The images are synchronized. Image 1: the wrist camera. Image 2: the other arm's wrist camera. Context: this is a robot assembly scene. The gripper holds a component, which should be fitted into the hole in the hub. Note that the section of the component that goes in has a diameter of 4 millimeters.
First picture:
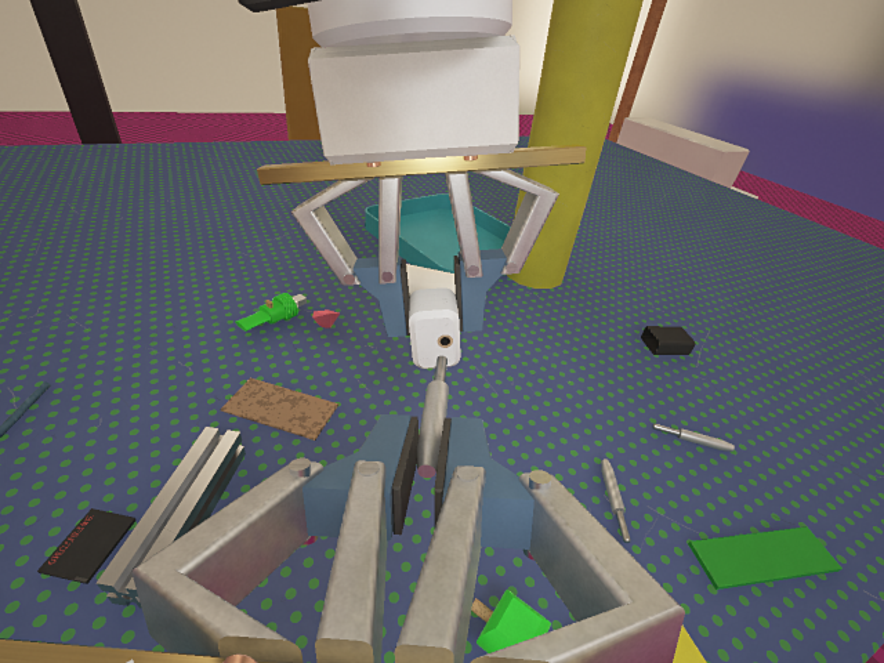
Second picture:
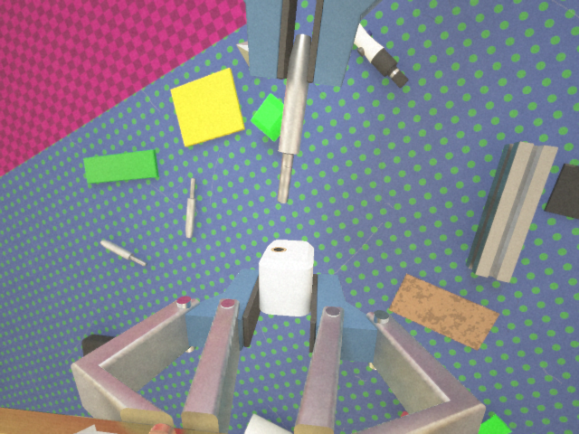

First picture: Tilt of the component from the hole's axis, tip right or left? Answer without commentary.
Right
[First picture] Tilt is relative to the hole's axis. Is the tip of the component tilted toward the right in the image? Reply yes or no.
yes
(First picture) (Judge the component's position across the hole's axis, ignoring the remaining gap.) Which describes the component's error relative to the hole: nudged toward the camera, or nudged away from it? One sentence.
It's nudged toward the camera.
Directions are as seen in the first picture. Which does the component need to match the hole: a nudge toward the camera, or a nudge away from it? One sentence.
It needs a nudge away from the camera.
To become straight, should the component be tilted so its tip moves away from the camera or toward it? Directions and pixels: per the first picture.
It should be tilted so its tip moves toward the camera.
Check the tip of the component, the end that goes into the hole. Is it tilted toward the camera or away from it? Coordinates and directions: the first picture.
Away from it
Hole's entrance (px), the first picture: (445, 341)
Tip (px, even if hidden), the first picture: (442, 359)
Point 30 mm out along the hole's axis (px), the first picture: (449, 389)
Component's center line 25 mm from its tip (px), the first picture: (436, 402)
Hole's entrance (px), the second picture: (278, 249)
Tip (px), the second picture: (282, 202)
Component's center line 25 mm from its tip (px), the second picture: (291, 131)
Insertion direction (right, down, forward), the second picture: [-0.02, 0.97, 0.23]
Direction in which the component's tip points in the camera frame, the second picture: [-0.13, 0.94, 0.31]
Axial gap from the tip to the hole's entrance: 20 mm
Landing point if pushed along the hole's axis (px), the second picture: (281, 255)
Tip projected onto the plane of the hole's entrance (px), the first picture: (439, 328)
